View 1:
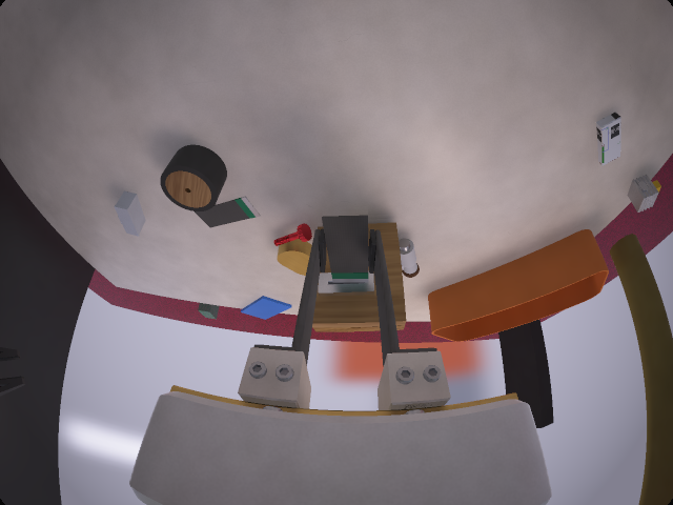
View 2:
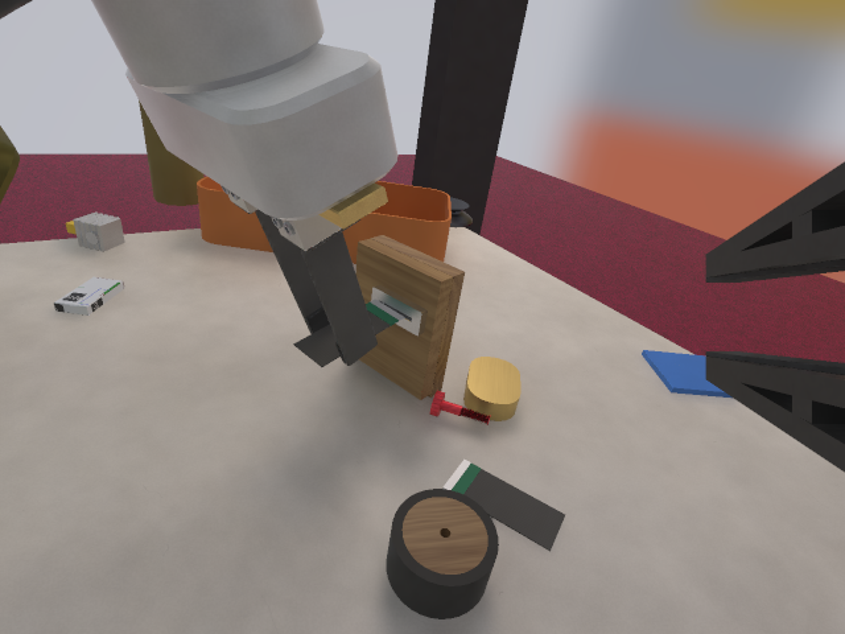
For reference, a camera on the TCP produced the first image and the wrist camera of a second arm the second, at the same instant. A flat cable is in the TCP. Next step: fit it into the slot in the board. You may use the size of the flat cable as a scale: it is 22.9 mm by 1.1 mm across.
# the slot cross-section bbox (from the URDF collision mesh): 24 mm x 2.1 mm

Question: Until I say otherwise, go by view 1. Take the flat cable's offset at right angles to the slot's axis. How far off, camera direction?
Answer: 1.3 mm too close to the camera.

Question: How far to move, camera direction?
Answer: 1.3 mm away from the camera.

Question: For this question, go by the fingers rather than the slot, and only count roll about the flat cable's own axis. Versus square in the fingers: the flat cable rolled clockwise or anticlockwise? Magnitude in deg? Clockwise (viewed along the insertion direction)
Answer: Clockwise, 1.5°

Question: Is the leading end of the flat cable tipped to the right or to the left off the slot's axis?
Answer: Left

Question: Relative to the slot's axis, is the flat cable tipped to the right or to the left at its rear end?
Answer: Right

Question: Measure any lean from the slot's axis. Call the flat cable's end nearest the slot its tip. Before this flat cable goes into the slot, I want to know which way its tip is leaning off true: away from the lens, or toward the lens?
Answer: Toward the lens

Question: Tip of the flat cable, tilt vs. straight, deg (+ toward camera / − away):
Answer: 9.1°

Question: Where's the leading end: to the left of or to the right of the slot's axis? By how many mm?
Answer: Right, 3.0 mm
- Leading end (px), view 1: (350, 281)
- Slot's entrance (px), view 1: (345, 282)
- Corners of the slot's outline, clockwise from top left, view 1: (327, 281), (364, 279), (364, 282), (327, 284)
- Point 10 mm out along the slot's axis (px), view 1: (344, 275)
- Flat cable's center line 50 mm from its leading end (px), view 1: (345, 223)
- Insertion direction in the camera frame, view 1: [0.14, 0.53, 0.83]
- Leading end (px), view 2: (389, 308)
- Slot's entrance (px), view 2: (394, 311)
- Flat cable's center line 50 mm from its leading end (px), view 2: (315, 351)
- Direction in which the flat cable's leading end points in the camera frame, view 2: [0.68, -0.43, 0.59]
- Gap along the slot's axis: 1.4 mm
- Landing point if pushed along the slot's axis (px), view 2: (390, 307)
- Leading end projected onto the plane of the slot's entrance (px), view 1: (350, 282)

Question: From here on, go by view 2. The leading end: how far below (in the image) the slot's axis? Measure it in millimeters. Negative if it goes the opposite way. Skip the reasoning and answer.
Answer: -2.6
